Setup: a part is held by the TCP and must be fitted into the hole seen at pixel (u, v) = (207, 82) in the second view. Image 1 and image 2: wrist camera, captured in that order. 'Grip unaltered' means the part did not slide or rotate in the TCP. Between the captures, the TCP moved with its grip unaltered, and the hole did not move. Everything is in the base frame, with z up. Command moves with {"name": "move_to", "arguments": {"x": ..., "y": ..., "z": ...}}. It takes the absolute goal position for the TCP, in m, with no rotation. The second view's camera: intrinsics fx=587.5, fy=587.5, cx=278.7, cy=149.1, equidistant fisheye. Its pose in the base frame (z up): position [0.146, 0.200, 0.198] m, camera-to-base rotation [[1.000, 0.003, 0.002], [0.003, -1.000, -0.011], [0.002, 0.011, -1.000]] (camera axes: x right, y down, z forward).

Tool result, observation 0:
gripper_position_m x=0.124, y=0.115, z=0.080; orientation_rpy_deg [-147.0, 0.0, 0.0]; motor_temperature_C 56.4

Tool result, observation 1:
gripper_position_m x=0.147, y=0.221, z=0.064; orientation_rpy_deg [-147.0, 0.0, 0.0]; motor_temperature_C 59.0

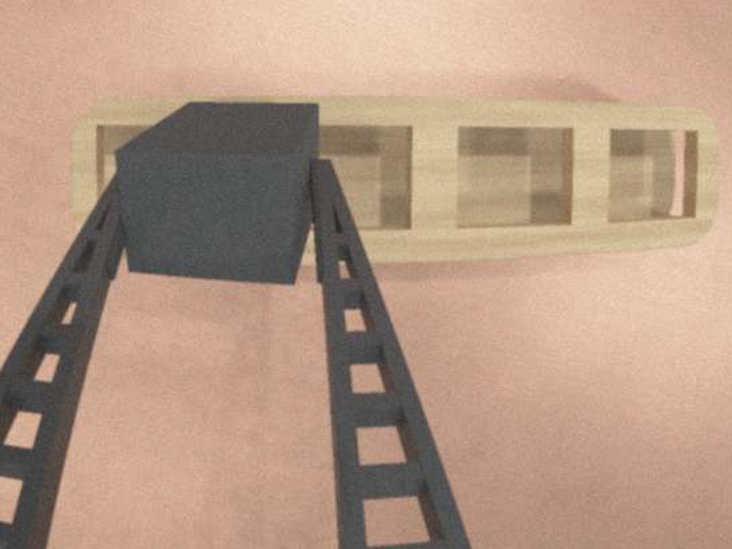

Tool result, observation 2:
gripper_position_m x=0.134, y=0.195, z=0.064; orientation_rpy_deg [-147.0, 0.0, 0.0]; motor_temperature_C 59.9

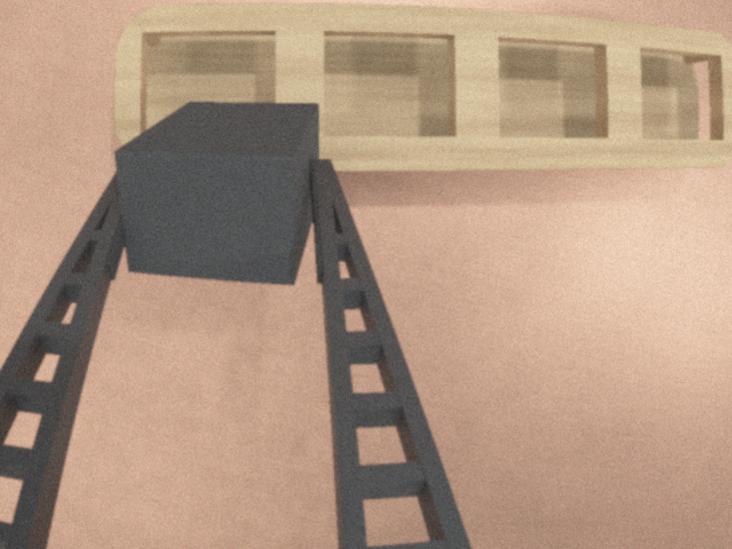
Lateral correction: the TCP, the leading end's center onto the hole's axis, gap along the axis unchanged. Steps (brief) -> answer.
Now at x=0.134, y=0.195, z=0.064
Move by x=-0.014, y=0.019, z=0.000
x: 0.134 - 0.014 = 0.120
y: 0.195 + 0.019 = 0.214
z: 0.064 + 0.000 = 0.064
Final answer: {"name": "move_to", "arguments": {"x": 0.120, "y": 0.214, "z": 0.064}}
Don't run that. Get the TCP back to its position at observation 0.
{"name": "move_to", "arguments": {"x": 0.124, "y": 0.115, "z": 0.080}}
